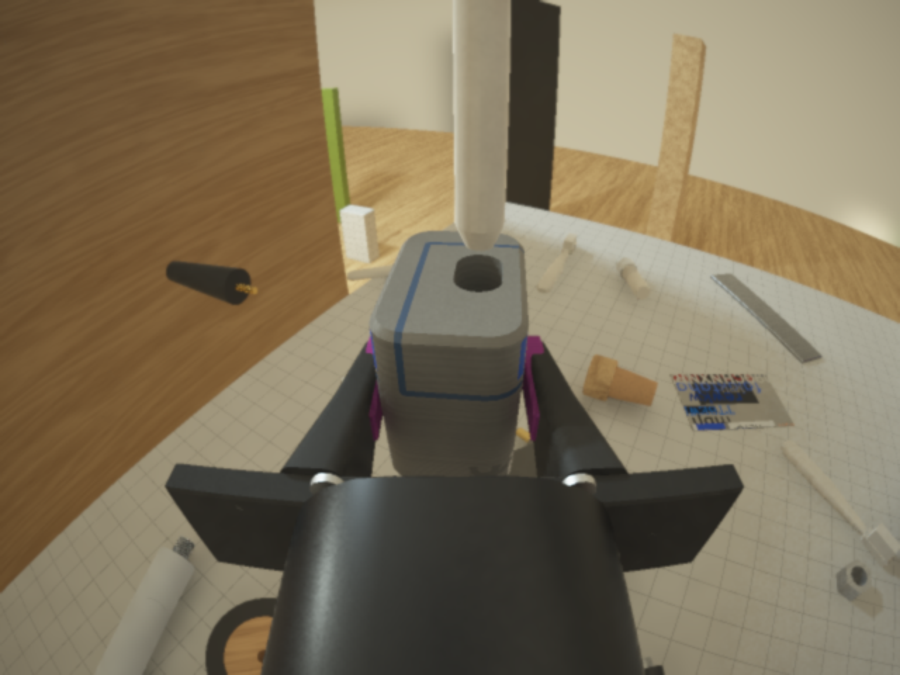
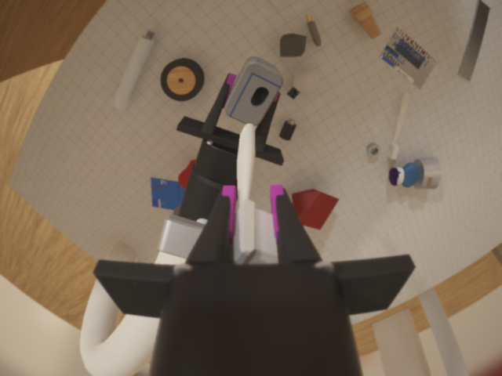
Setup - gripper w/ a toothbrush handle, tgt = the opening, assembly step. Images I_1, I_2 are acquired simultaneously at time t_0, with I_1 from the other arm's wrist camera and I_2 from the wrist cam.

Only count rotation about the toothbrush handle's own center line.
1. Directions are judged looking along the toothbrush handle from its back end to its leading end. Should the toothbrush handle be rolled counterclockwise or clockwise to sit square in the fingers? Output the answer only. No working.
Counterclockwise

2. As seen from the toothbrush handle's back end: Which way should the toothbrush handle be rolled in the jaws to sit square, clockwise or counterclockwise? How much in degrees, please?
28 degrees counterclockwise

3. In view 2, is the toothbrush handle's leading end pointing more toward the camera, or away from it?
Away
